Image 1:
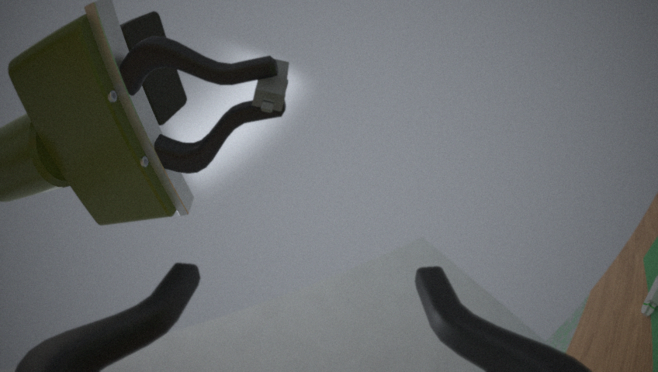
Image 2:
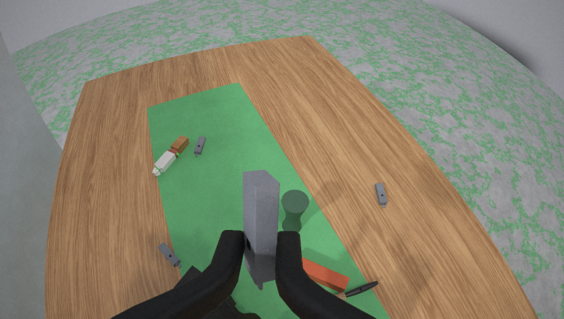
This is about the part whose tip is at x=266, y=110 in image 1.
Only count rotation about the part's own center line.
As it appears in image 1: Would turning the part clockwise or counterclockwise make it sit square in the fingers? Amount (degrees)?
counterclockwise, 25°

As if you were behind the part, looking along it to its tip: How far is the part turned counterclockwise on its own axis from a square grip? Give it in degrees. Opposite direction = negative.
25

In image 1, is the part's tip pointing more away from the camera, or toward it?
toward

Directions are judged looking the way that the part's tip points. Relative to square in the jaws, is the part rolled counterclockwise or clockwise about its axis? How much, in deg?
counterclockwise, 25°

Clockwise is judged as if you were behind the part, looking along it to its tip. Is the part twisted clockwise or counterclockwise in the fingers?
counterclockwise
